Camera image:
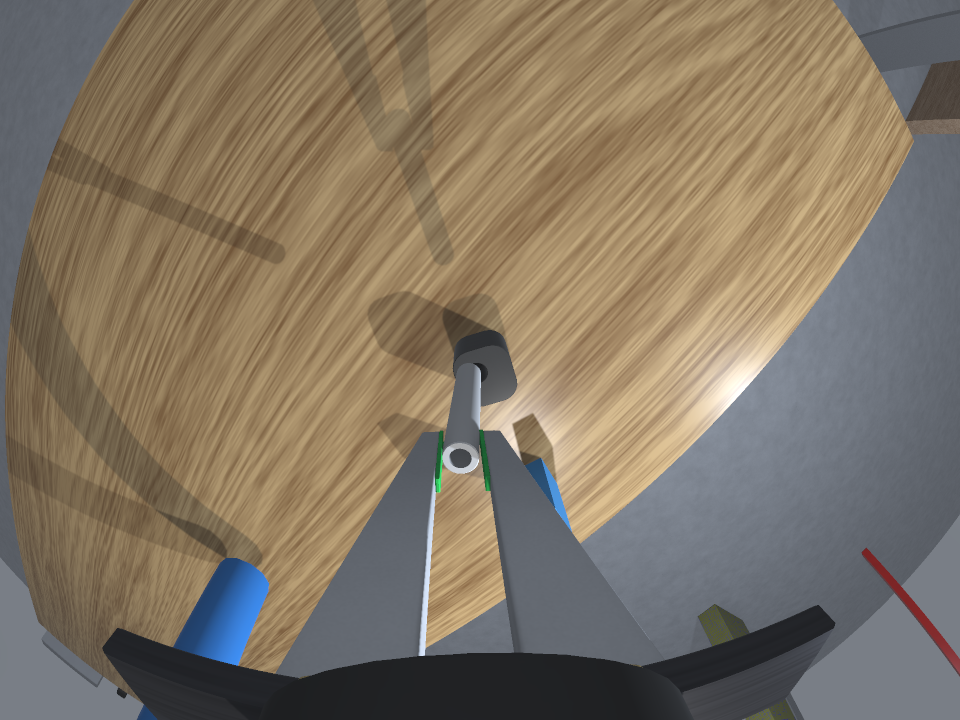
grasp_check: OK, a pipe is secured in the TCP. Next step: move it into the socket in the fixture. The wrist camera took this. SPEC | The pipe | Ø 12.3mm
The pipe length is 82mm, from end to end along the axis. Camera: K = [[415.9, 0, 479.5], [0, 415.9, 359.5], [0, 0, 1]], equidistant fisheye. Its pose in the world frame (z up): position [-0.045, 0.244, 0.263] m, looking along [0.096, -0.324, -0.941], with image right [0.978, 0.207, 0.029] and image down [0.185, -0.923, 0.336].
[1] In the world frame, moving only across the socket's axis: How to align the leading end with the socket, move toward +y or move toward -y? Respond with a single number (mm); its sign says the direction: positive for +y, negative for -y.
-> -11.8

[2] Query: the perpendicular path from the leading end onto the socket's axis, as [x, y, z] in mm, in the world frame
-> [7.2, -11.8, 0.0]

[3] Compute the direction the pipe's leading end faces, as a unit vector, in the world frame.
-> [0.04, -0.03, -1.00]

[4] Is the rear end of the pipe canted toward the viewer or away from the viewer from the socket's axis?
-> toward

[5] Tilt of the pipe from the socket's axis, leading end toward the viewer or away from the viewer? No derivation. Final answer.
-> away

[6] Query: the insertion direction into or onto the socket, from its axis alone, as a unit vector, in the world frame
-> [0.00, 0.00, -1.00]

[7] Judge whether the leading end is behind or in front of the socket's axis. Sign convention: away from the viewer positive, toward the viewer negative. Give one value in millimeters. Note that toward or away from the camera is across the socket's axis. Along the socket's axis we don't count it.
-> -13.1

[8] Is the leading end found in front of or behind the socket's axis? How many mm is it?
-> 13.1 mm in front

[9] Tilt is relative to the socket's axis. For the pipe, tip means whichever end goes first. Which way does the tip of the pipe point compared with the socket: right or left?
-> Right

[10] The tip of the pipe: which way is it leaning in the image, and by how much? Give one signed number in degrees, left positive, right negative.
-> -2°
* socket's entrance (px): (476, 373)
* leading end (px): (468, 374)
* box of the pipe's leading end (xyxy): [456, 363, 480, 385]
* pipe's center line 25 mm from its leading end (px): (466, 393)
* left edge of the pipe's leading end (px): (456, 374)
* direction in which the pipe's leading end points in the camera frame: [0.01, -0.30, 0.95]
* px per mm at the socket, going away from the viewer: 1.6
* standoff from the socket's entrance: 35.1 mm
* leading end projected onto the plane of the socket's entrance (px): (468, 352)
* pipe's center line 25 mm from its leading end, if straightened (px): (469, 395)
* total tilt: 3°
